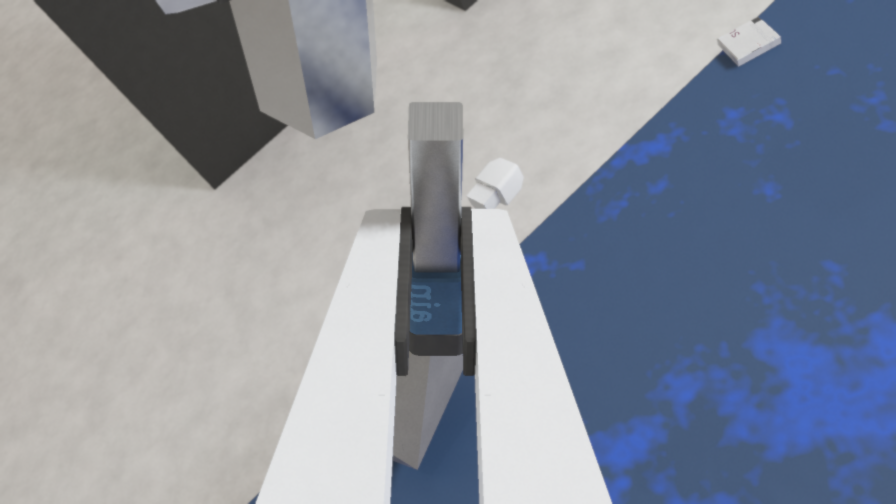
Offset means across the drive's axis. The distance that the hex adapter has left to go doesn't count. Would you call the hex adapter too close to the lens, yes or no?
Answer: No
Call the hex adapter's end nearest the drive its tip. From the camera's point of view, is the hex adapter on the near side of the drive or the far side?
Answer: The far side.
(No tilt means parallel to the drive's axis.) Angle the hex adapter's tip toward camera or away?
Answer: toward
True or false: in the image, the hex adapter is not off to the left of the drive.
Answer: False
